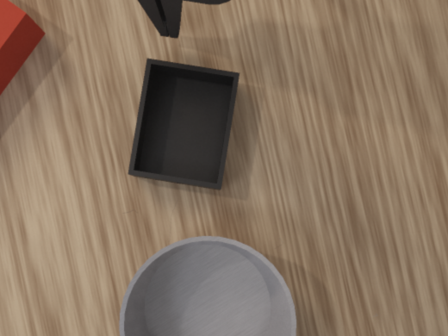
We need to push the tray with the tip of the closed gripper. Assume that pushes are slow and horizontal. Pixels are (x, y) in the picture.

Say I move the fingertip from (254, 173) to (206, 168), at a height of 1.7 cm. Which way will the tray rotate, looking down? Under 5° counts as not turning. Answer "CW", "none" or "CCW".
CW
